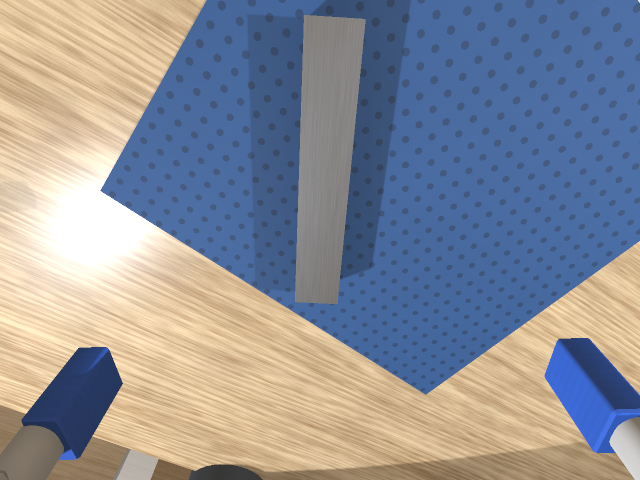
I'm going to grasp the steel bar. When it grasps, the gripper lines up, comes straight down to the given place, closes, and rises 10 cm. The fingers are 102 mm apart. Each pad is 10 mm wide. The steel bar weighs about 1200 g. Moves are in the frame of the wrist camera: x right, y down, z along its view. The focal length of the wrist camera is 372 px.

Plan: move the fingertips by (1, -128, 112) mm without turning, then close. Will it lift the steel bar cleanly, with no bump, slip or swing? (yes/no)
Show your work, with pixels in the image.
Open fingertips: (231, 58) and (421, 52)
Their height above the table: 18 mm
Way in: clear.
The fingers overlap it by 11 mm from their tips.
Width at the pads: 30 mm
Once gripped, the pads press on it head-on.
Weight: about 1200 g
Center of mass: (323, 178), 70 mm horizontally from the middle of where it's gripped
That's more twist than the pads can resist.
Answer: no

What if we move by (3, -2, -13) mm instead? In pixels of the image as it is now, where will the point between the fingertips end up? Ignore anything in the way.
(345, 372)

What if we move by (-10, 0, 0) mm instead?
(290, 361)

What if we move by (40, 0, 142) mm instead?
(388, 286)

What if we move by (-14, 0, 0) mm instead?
(270, 361)
